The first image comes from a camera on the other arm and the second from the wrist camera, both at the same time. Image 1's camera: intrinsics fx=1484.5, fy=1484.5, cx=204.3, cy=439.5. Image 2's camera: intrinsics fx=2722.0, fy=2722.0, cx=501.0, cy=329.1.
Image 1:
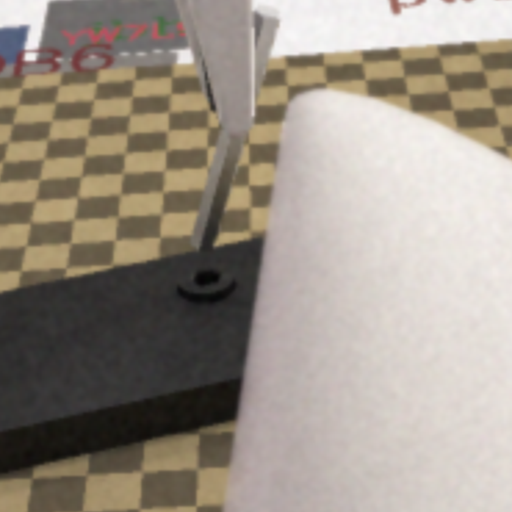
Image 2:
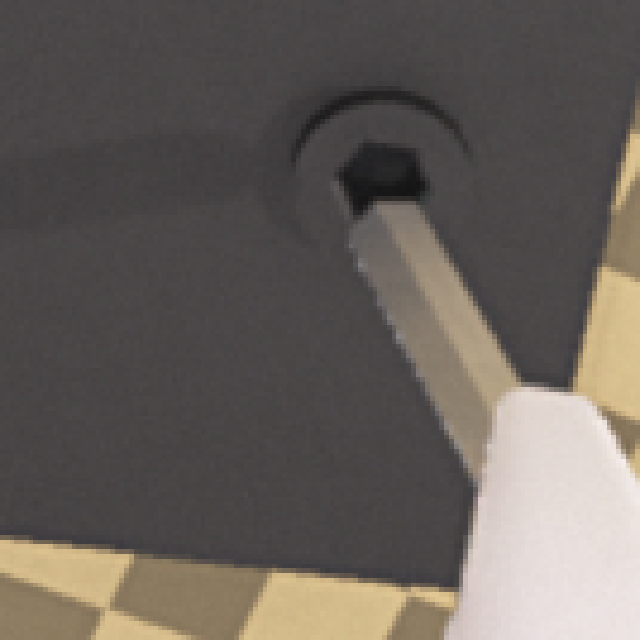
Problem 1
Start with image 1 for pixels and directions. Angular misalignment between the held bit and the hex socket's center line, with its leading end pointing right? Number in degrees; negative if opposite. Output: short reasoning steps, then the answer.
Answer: Leading end at (202, 245)
50 mm back along its center line: (264, 25)
If it were straight, that would be at (177, 14)
The difference has a component of 85.1 px right
At about 5.4 px/mm, that's 85.1 / 5.4 = 15.8 mm
Its back end leans asin(15.8 / 50) = 18° that way, so its leading end points left
So: -18
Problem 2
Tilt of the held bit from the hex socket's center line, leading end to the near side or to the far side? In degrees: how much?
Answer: 3° to the far side
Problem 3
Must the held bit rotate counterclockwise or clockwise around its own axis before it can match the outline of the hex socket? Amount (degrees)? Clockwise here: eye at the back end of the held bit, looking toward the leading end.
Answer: 1° counterclockwise
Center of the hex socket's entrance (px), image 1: (205, 276)
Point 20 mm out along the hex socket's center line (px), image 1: (197, 193)
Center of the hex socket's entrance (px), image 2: (382, 186)
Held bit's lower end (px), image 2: (386, 232)
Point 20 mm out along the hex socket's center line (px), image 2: (392, 321)
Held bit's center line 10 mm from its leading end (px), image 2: (435, 320)
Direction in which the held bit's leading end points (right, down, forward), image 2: [-0.34, -0.58, 0.74]
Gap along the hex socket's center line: 7.7 mm
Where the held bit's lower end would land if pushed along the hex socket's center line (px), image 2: (382, 183)
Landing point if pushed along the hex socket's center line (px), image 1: (205, 276)
